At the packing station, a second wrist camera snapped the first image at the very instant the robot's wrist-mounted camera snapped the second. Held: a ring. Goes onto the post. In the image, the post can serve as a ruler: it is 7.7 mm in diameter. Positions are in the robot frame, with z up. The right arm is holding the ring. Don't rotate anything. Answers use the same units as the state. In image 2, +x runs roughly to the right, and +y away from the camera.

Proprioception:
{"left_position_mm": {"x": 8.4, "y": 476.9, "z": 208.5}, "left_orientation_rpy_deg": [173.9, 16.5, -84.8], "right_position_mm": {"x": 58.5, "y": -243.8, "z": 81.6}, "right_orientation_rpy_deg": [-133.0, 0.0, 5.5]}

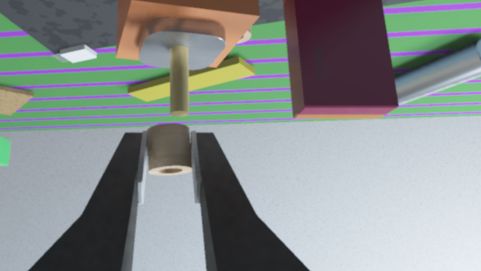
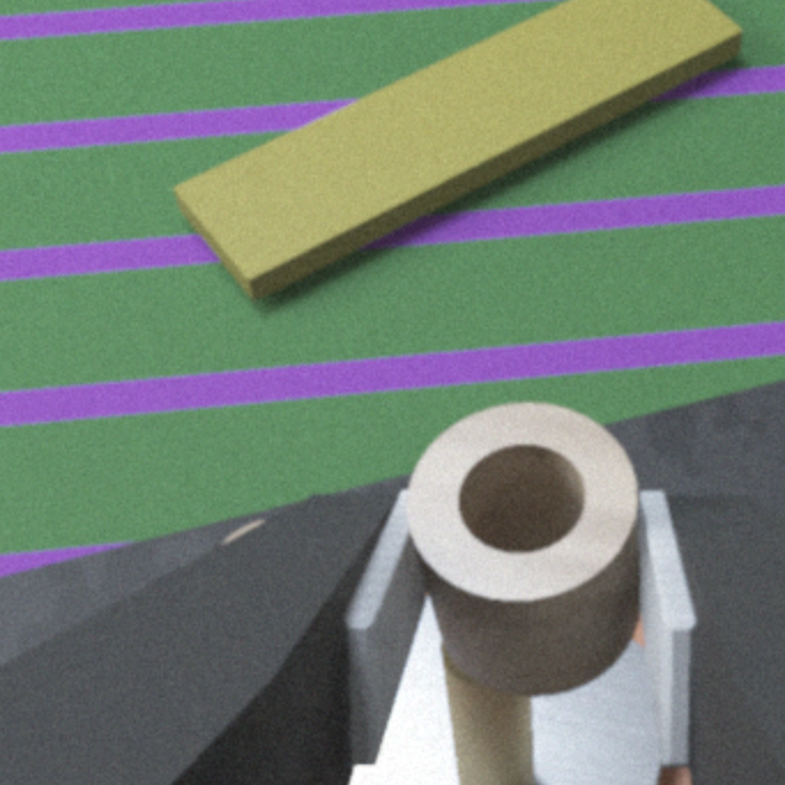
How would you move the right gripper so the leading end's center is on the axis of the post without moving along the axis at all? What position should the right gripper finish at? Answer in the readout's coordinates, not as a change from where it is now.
{"x": 54.0, "y": -244.6, "z": 81.6}
